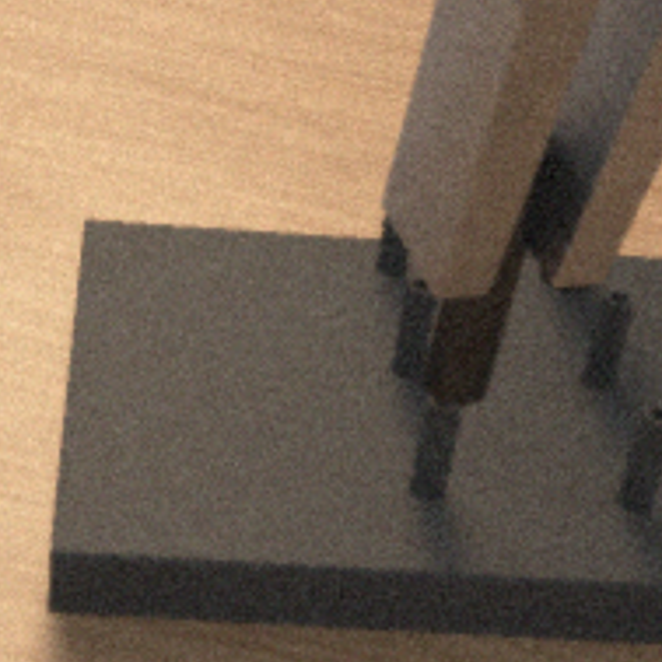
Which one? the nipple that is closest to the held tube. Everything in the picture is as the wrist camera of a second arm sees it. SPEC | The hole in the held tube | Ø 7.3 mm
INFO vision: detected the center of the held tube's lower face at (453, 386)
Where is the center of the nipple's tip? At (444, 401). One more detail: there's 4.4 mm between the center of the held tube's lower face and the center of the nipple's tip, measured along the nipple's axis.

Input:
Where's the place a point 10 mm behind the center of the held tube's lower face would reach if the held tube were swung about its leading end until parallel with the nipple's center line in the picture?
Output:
(463, 336)
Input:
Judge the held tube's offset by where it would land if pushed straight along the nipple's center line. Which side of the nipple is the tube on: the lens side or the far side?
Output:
the lens side
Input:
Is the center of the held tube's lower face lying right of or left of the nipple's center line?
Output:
Right
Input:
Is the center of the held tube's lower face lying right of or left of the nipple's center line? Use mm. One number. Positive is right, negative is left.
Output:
1.1
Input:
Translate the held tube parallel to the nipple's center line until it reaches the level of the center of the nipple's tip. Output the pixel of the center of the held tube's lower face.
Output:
(449, 408)
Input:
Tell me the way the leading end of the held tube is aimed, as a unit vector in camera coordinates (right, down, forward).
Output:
[-0.14, 0.78, 0.61]
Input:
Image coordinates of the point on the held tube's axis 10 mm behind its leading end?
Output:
(467, 336)
